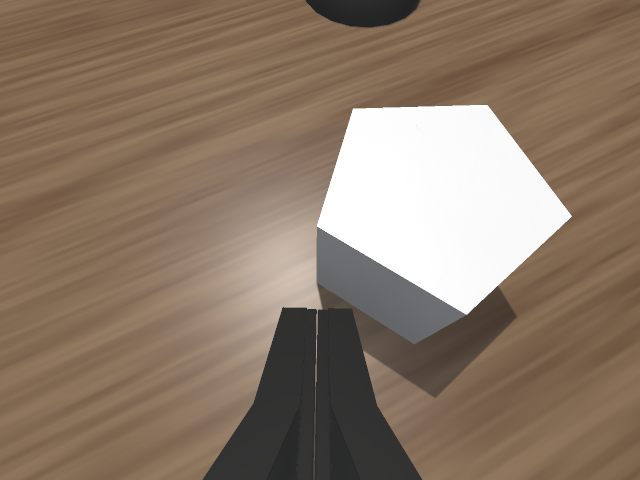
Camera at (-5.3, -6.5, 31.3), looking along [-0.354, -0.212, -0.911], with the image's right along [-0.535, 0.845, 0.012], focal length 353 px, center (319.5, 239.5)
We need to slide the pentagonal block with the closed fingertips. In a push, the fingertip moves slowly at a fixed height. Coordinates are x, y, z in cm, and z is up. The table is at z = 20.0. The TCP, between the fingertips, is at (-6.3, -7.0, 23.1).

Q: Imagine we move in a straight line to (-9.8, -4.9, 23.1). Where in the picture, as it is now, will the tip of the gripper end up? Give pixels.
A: (465, 268)

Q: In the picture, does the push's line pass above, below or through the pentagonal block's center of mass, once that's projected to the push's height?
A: Below it

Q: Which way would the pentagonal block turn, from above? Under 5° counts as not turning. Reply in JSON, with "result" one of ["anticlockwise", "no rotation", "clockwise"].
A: {"result": "anticlockwise"}

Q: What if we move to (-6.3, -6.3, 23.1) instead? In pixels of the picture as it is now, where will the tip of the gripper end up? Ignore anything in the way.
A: (343, 364)
